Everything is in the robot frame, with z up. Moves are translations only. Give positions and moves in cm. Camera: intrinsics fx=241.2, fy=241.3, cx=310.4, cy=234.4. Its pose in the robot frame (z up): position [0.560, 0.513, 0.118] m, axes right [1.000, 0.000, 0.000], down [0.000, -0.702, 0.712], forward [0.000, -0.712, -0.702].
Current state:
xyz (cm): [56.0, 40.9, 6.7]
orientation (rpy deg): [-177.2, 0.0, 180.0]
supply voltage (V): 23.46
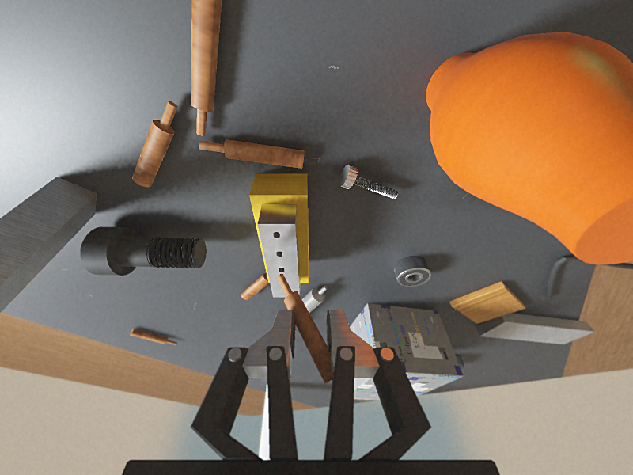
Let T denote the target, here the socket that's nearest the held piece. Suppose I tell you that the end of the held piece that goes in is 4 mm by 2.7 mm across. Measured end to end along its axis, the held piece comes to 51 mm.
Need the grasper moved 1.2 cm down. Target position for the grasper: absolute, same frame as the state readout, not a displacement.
[56.0, 40.9, 5.5]
